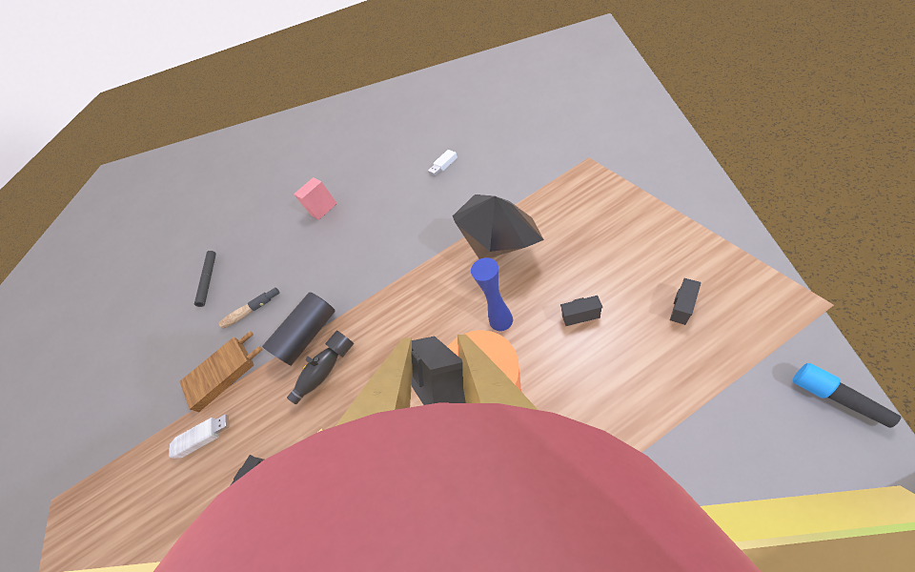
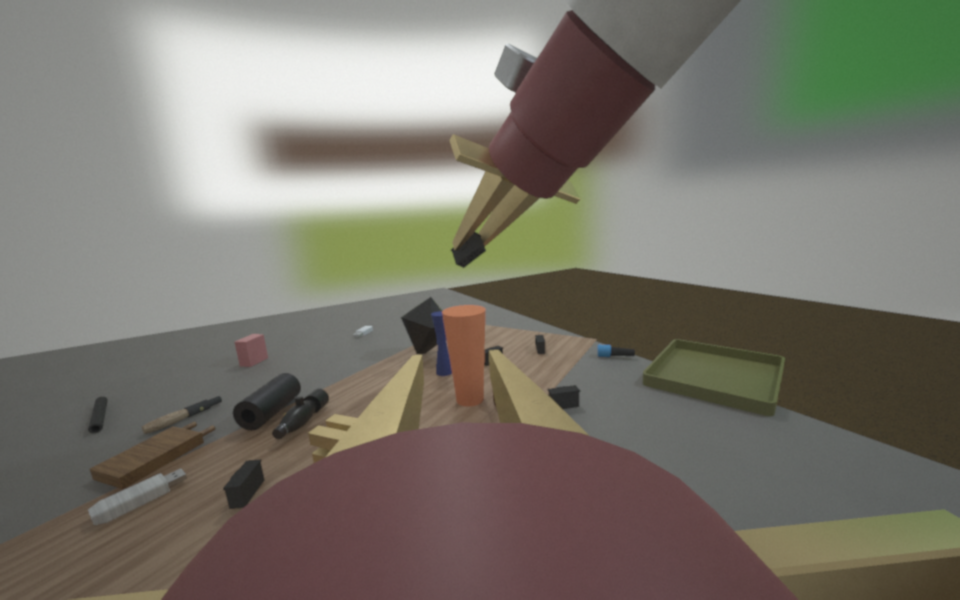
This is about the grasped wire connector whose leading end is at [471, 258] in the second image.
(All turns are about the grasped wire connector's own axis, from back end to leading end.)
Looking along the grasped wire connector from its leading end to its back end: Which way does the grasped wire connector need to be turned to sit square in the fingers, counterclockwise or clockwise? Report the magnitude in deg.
Counterclockwise, 18°
